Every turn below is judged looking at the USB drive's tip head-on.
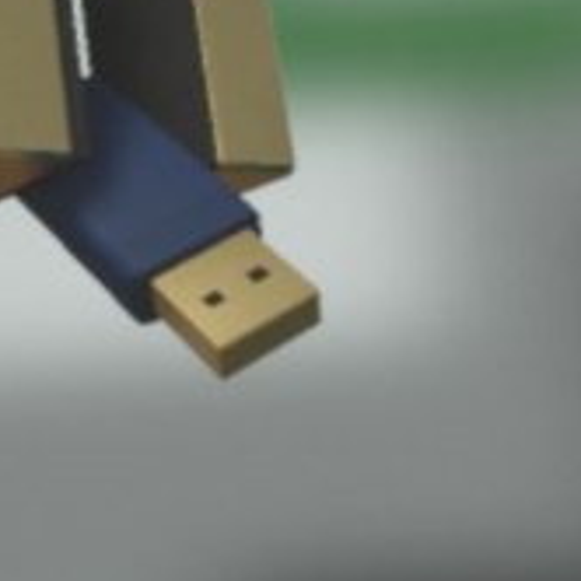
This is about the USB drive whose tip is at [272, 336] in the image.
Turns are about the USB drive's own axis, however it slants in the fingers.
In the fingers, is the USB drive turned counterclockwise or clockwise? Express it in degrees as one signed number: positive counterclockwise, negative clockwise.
31
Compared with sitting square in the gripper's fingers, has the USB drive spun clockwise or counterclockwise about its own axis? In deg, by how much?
31 deg counterclockwise
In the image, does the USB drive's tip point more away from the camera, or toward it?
toward
